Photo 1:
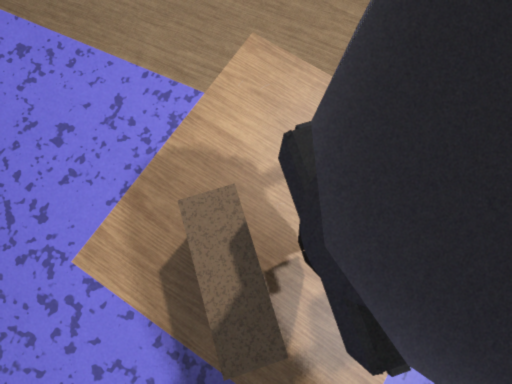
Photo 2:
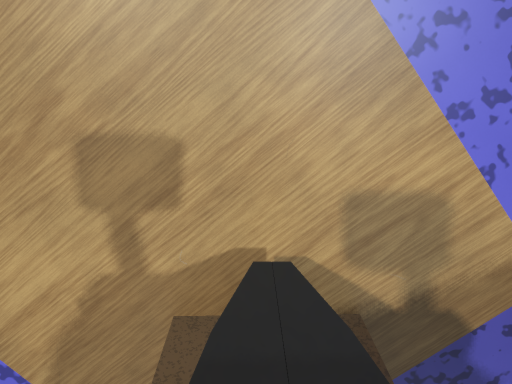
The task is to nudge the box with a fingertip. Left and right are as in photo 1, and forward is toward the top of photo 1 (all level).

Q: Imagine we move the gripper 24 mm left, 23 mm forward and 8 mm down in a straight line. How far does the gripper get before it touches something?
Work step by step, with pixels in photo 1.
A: Path of the gripper's tip: [309, 248] to [278, 222]
Height above the table: 29 mm to 21 mm
Nothing is in the way.
Answer: All the way
